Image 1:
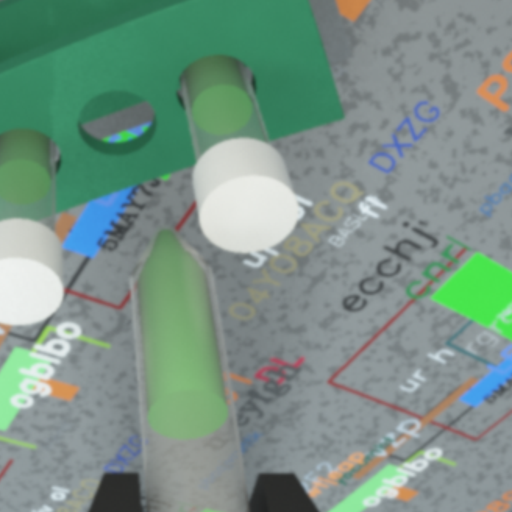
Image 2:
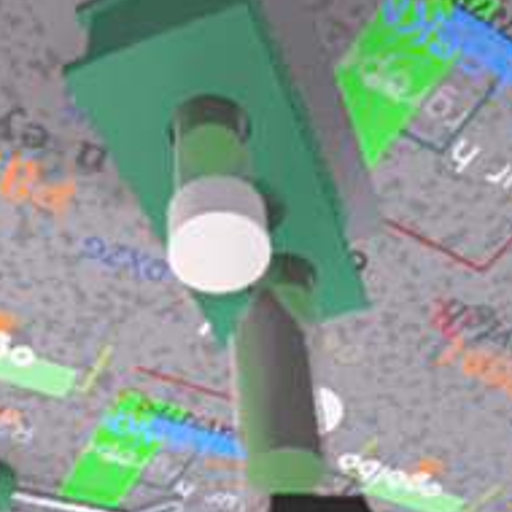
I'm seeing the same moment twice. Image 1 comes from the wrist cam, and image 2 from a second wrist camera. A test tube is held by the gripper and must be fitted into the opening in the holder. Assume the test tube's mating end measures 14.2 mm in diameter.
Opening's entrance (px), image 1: [117, 123]
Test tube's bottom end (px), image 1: [165, 232]
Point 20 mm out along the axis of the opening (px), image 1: [122, 179]
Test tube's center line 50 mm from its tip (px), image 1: [192, 460]
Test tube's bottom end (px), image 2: [264, 291]
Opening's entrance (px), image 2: [248, 209]
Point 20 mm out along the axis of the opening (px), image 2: [255, 265]
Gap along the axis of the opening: 3.61 cm
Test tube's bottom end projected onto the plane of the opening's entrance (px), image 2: [250, 183]
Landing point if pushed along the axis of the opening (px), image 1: [150, 124]
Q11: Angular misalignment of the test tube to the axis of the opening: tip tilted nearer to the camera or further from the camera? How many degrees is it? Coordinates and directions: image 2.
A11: 0°
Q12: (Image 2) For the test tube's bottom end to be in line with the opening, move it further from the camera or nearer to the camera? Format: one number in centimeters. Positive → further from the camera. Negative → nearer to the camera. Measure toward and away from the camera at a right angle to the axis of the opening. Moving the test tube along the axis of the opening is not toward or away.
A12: 0.68
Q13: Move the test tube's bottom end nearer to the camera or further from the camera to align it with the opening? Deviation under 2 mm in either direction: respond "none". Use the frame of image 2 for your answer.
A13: Further
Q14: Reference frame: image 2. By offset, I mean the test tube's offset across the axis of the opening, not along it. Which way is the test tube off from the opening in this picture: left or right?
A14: right
